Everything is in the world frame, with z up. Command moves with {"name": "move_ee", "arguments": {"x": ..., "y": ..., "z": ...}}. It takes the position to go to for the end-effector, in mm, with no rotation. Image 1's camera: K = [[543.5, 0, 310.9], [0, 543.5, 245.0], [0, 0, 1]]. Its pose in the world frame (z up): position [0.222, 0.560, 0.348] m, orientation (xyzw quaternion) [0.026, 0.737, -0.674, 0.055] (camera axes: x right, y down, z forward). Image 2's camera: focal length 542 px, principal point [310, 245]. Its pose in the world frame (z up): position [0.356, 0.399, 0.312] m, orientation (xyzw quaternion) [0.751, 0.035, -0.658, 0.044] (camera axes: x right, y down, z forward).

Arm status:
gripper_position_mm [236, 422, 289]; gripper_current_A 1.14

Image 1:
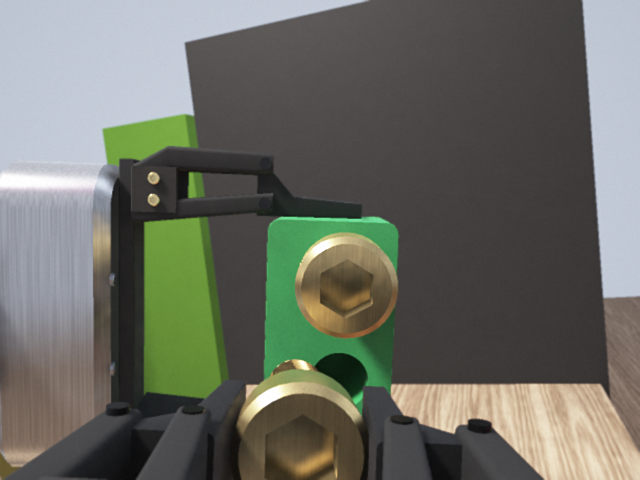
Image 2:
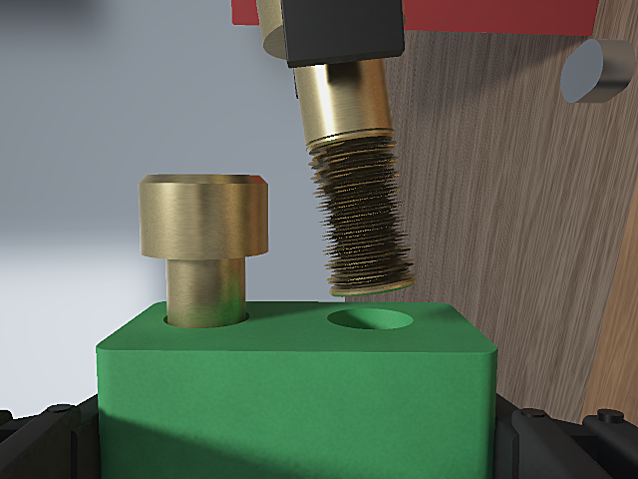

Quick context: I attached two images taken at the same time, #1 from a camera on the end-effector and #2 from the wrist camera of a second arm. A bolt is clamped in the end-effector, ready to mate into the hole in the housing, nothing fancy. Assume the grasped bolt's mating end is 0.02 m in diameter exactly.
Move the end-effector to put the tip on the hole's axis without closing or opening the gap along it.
{"name": "move_ee", "arguments": {"x": 221, "y": 422, "z": 286}}
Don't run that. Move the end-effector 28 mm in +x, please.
{"name": "move_ee", "arguments": {"x": 264, "y": 422, "z": 289}}
